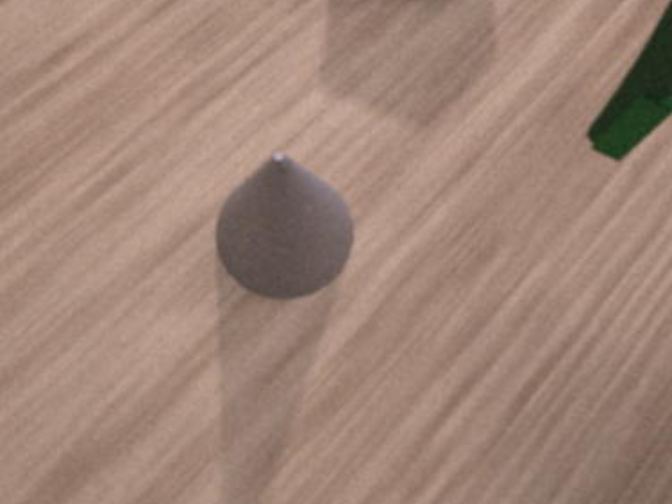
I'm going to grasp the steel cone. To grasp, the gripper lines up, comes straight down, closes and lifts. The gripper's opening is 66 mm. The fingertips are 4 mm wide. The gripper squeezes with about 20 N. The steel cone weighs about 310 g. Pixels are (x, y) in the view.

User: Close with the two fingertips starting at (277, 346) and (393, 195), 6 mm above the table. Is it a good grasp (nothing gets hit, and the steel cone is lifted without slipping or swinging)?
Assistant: No
